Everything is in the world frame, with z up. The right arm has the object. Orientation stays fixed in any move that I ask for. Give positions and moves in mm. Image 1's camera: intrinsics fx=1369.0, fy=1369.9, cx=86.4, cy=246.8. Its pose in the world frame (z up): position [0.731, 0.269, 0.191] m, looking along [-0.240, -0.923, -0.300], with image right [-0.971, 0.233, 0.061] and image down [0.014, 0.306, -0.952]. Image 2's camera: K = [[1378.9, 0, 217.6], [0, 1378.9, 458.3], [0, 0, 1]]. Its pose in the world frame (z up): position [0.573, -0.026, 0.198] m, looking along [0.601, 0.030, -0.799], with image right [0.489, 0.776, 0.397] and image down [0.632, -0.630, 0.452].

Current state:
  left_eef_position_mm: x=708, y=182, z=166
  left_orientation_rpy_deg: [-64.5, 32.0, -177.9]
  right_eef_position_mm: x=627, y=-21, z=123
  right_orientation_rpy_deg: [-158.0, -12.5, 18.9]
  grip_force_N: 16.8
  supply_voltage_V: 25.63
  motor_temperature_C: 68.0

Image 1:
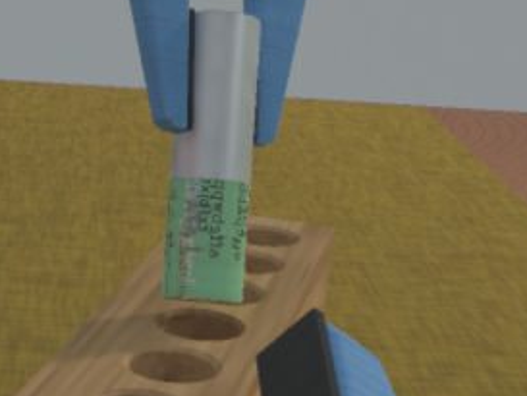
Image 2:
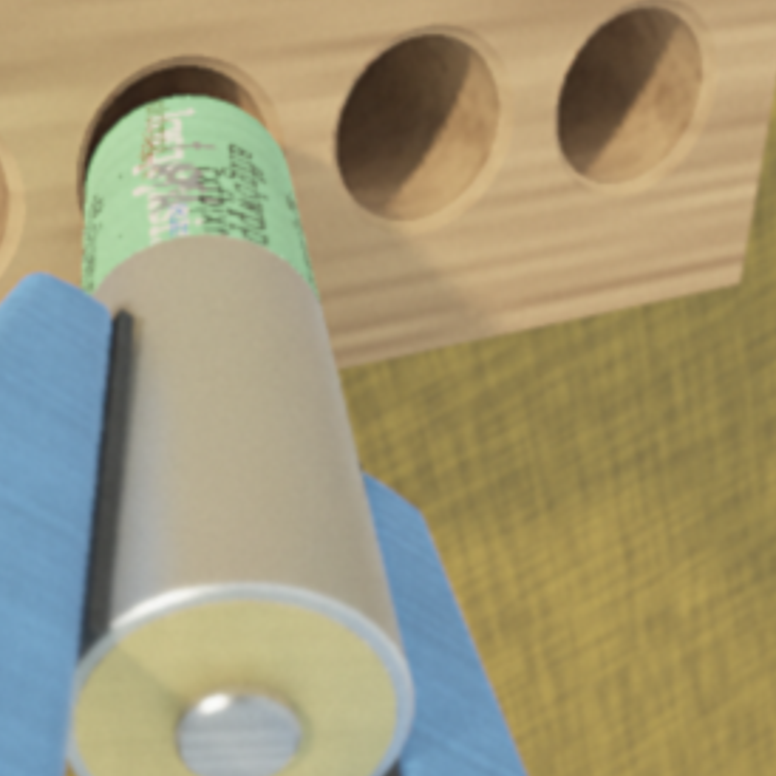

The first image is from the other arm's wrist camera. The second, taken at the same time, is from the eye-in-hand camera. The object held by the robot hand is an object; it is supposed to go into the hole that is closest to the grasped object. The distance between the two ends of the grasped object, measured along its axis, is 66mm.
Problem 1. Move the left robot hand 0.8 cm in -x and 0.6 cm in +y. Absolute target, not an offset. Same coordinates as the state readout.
x=700, y=188, z=166
